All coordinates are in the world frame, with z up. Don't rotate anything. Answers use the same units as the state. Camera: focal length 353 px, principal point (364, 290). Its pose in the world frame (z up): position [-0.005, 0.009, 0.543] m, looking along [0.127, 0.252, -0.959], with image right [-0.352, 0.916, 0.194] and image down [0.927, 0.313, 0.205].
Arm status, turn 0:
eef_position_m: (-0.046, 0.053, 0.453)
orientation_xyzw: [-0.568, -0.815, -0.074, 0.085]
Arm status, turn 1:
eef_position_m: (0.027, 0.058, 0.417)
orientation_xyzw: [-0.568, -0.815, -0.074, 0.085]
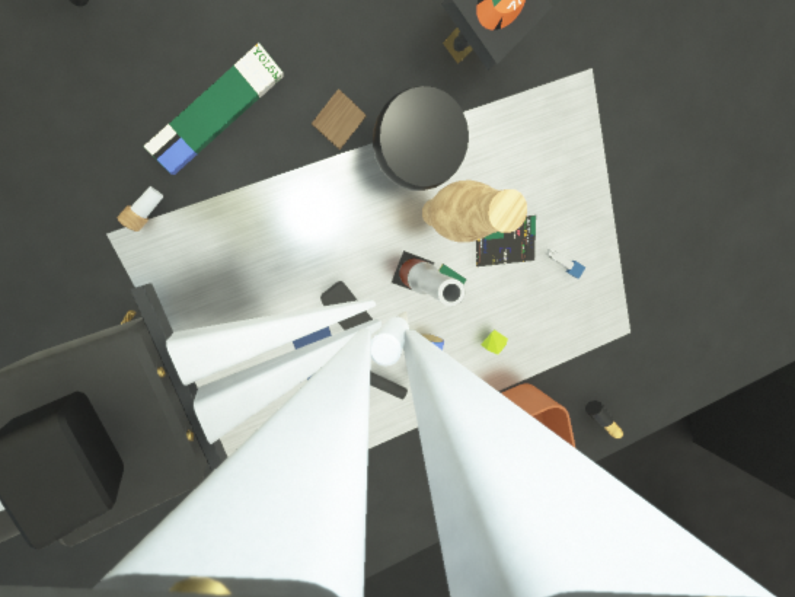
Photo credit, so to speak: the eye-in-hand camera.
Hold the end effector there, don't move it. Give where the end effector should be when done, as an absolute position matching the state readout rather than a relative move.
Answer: (0.027, 0.058, 0.417)
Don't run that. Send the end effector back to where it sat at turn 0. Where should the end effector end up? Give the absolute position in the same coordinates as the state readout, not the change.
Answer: (-0.046, 0.053, 0.453)
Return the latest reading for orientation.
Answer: [-0.568, -0.815, -0.074, 0.085]
